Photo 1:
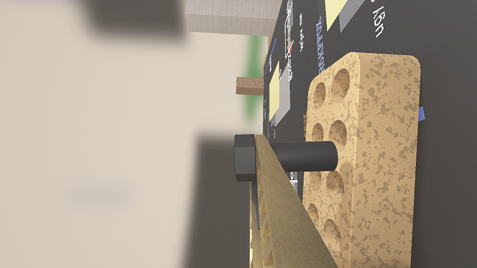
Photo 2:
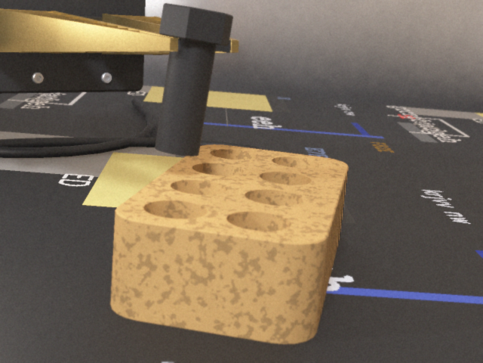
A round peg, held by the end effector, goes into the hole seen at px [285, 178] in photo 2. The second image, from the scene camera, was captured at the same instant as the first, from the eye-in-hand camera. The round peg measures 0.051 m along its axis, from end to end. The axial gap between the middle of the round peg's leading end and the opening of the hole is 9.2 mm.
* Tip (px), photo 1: [330, 155]
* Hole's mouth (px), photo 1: [314, 177]
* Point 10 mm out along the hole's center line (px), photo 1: [301, 176]
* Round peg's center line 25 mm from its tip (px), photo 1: [283, 157]
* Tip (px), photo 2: [176, 151]
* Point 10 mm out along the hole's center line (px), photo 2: [288, 152]
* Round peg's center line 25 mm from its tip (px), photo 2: [187, 82]
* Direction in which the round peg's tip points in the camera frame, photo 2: [-0.17, 0.97, 0.18]
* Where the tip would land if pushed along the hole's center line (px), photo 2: [175, 176]
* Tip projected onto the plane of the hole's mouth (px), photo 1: [347, 156]
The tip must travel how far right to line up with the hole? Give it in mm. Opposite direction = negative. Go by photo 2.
41.0
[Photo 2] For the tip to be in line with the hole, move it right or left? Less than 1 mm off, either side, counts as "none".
Right
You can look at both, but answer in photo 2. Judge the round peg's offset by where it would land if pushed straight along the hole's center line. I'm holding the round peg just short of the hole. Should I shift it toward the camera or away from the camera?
I should shift it away from the camera.
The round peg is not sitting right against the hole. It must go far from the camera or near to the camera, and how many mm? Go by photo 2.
Far from the camera, by 11.8 mm.
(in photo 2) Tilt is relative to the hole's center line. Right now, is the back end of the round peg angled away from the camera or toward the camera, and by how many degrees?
Away from the camera, 4 degrees
